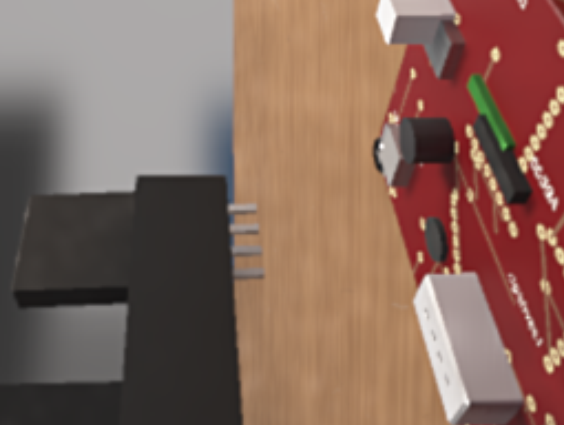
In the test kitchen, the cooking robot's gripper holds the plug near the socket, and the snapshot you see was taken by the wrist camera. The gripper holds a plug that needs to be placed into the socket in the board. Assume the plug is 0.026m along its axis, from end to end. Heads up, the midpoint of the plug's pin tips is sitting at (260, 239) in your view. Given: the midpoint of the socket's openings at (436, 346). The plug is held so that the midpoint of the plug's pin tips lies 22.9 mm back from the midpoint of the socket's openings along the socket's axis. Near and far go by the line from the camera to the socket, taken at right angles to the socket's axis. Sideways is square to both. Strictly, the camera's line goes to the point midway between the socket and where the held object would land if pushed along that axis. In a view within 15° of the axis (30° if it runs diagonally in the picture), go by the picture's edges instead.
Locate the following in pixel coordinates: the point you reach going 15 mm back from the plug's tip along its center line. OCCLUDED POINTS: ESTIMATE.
(122, 245)

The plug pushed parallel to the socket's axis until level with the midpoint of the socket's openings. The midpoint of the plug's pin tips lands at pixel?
(469, 235)

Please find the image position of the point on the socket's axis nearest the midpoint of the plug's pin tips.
(251, 351)

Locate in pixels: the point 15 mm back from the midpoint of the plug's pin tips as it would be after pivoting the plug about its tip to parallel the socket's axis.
(122, 242)

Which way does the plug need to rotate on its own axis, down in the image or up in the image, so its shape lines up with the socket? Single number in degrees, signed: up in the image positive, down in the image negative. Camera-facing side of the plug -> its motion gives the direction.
-3

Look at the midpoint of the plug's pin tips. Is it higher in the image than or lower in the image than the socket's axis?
higher

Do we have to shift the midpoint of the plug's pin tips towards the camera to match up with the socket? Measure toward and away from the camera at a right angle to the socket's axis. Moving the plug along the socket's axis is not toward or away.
no

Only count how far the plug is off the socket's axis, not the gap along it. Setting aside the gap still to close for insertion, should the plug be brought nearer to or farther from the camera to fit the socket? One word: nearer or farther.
farther
